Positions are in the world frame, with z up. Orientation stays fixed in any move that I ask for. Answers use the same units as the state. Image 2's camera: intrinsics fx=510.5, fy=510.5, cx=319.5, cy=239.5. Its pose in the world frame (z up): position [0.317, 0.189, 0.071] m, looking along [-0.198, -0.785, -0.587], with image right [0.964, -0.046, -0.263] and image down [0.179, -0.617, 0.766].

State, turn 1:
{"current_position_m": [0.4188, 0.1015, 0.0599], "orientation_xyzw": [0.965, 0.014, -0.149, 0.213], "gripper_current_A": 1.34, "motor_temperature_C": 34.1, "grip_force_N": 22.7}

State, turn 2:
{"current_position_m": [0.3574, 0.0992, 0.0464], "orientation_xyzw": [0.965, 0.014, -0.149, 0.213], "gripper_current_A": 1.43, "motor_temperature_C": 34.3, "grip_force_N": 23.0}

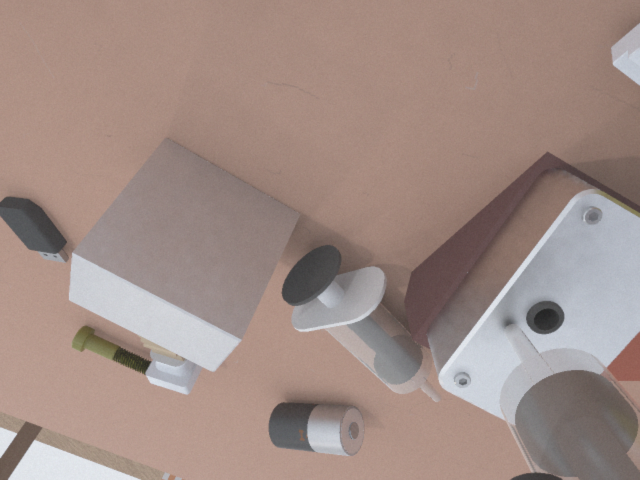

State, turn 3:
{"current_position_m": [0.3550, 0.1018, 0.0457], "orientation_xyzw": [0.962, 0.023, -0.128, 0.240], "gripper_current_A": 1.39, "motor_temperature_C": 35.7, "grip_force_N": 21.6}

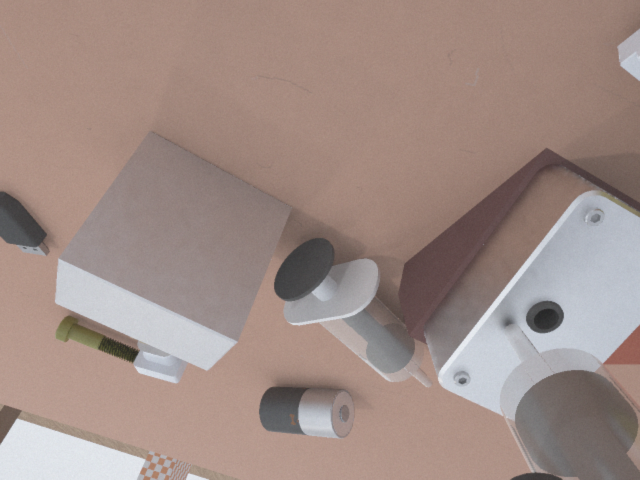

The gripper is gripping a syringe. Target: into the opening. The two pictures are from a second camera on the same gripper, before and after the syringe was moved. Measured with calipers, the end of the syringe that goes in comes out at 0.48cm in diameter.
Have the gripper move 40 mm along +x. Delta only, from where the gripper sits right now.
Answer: [0.0400, 0.0000, 0.0000]
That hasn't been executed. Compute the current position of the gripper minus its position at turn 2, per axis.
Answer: [-0.0024, 0.0026, -0.0007]
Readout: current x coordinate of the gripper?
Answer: 0.3550
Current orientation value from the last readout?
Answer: [0.962, 0.023, -0.128, 0.240]
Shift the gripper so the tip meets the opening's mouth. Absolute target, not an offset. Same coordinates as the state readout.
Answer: [0.3621, 0.1042, 0.0421]
